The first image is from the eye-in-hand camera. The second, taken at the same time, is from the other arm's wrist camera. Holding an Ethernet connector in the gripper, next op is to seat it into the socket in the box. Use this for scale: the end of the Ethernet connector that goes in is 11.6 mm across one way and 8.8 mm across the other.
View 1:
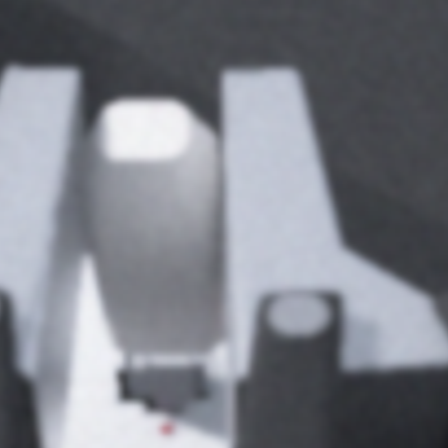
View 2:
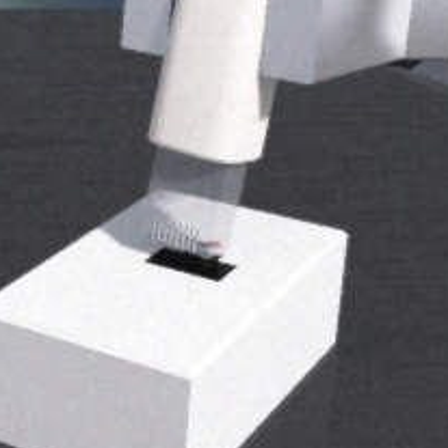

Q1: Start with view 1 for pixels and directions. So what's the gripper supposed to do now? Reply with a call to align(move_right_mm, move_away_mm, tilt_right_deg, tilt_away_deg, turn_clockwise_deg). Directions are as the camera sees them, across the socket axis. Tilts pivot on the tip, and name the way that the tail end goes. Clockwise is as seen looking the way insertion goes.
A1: align(-1.9, 1.0, 3, 11, -5)
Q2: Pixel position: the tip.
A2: (176, 377)
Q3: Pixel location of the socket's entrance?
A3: (162, 383)
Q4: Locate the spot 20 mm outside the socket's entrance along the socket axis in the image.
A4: (157, 277)
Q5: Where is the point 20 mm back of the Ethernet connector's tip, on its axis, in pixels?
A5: (164, 291)
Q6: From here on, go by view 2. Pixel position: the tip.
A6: (183, 244)
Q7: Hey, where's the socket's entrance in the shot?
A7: (190, 263)
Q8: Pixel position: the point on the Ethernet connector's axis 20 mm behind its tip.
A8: (210, 117)
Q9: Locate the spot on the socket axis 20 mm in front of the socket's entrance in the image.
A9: (199, 138)
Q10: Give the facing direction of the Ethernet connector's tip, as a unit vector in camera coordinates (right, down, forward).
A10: [-0.16, 0.97, 0.21]
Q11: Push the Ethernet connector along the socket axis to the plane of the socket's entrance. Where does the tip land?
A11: (181, 258)
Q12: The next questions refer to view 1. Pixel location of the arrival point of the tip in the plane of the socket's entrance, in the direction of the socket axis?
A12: (176, 388)
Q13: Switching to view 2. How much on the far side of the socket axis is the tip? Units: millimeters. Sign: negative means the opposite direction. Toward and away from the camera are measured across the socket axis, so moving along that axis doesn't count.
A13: +1.7
